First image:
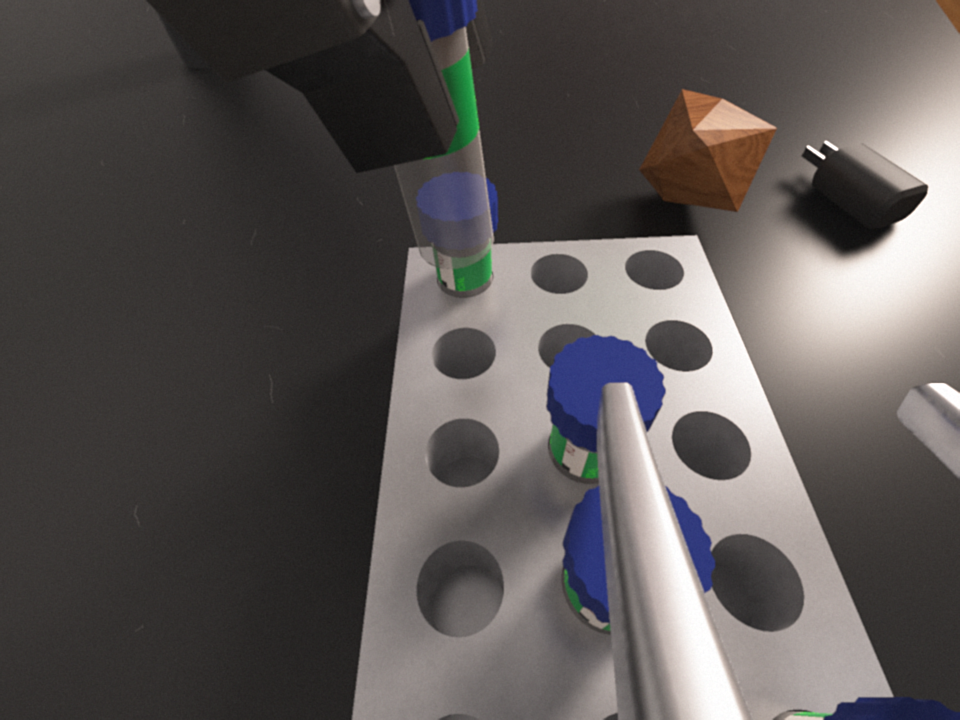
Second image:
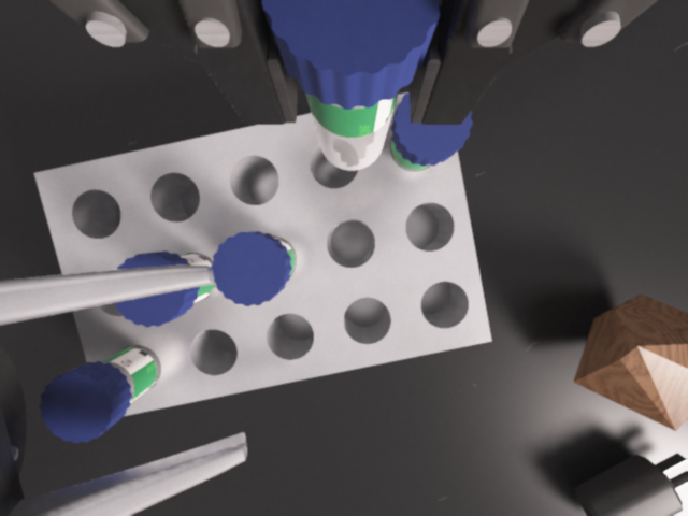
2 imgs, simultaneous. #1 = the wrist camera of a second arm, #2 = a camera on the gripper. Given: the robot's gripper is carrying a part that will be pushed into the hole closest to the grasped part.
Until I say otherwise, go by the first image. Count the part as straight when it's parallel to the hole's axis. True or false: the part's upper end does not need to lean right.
false
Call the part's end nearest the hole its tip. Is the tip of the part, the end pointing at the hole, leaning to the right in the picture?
Yes
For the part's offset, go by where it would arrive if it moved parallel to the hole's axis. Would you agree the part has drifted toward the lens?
No
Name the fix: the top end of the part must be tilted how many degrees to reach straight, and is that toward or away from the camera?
2 degrees toward the camera
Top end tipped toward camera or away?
away
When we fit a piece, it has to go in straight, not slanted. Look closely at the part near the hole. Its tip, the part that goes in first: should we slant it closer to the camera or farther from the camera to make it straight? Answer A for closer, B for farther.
B
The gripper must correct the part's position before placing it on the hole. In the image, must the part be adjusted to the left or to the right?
To the left
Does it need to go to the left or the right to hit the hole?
left
